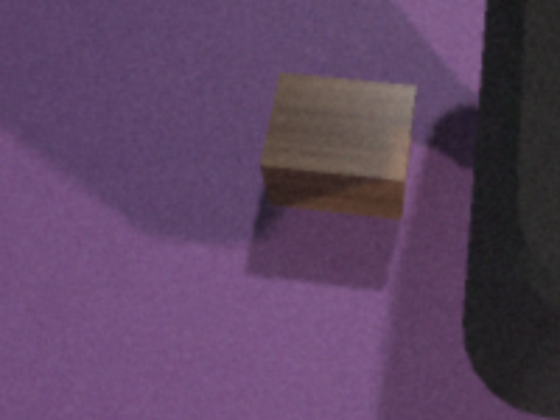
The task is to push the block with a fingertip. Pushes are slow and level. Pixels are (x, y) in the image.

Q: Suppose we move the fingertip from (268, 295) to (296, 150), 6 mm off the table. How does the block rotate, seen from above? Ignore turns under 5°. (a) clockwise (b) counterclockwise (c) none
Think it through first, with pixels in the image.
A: In the image, it goes mostly up.
The center of mass is at (341, 146). Projected to the push's height, it's at (341, 153).
The push's line passes left of the center of mass.
Pushing up, left of the center of mass, turns it clockwise.
Answer: a
